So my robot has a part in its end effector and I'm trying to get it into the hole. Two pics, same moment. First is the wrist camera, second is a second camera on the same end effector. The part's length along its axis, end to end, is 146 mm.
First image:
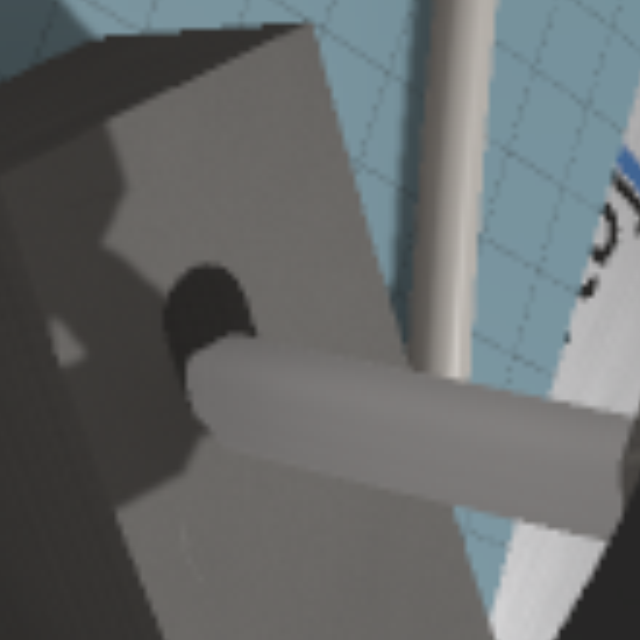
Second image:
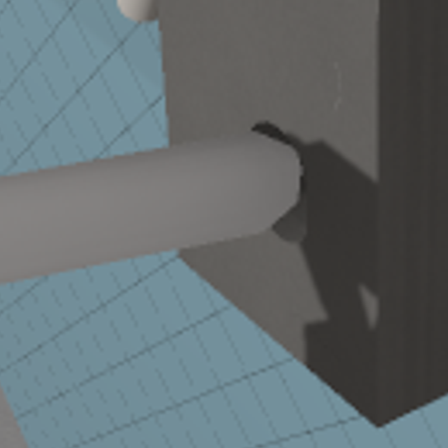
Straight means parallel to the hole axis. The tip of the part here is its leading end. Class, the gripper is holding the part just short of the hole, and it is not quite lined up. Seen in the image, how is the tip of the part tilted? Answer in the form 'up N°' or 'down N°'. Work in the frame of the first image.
up 5°
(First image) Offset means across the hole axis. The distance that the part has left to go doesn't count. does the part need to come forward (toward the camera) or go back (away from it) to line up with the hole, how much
back, 1.2 mm
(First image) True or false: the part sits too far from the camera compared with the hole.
False
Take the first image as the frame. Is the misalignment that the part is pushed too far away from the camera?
No
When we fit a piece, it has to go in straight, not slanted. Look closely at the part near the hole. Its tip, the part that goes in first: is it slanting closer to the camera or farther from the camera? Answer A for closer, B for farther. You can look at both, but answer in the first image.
A
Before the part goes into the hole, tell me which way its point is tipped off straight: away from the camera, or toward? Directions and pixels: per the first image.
Toward
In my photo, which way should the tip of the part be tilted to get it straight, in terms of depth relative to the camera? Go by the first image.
Away from the camera
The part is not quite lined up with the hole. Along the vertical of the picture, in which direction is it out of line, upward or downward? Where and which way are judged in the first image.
Downward
